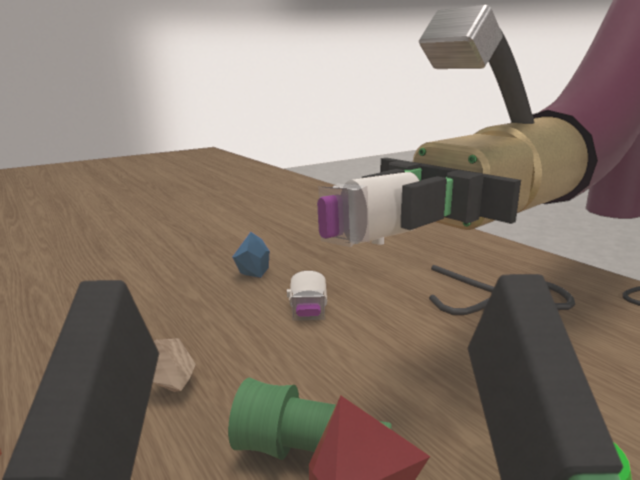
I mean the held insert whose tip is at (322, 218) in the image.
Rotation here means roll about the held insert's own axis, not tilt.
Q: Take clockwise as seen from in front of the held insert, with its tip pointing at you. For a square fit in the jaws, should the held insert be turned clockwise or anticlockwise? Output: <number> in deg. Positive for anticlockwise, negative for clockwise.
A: -7

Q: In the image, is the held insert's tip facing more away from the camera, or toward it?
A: toward

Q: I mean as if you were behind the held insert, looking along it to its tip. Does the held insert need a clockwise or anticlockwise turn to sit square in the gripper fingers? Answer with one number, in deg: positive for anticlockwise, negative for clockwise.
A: 7

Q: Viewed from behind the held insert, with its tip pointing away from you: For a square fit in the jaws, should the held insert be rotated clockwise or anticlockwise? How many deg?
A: anticlockwise, 7 deg

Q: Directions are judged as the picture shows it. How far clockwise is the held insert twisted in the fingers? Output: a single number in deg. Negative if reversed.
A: -7
